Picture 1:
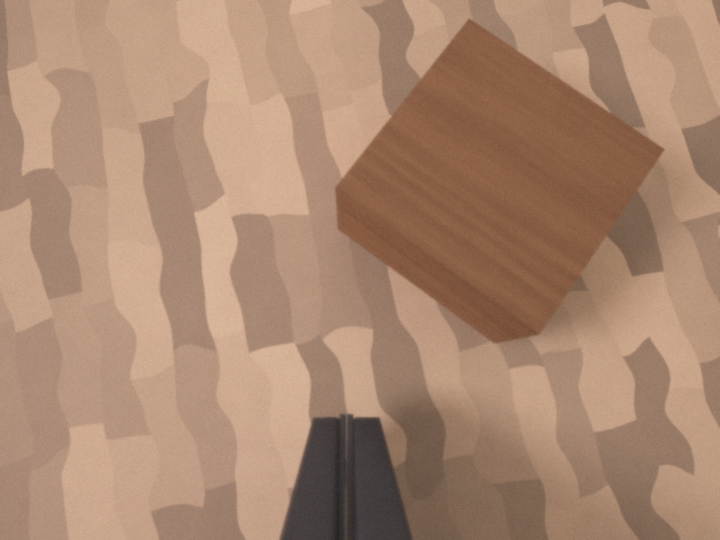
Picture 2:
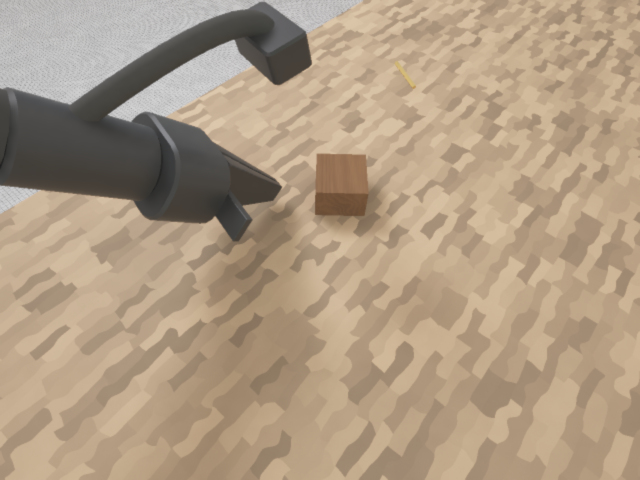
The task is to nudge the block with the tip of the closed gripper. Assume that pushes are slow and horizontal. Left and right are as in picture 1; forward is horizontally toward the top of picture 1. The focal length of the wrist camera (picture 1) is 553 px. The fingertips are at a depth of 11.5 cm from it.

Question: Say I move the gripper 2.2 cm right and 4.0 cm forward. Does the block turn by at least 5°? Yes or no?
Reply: No

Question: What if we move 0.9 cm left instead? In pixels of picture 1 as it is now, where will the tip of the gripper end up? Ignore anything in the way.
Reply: (304, 438)
